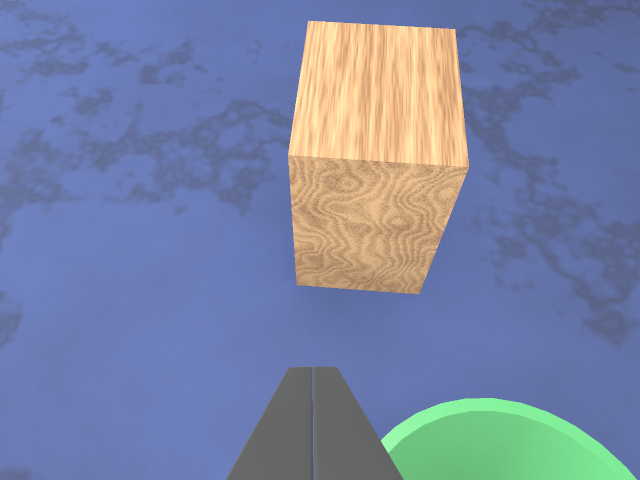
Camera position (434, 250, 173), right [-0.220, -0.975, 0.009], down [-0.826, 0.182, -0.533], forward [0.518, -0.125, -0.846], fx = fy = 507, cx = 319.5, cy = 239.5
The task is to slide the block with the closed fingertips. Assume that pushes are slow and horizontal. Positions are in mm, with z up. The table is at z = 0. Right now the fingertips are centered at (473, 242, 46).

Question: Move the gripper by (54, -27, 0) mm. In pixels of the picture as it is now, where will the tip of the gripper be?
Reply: (359, 190)

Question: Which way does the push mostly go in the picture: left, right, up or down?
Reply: up

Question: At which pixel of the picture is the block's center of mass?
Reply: (368, 169)

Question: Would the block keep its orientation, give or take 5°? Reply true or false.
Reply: true
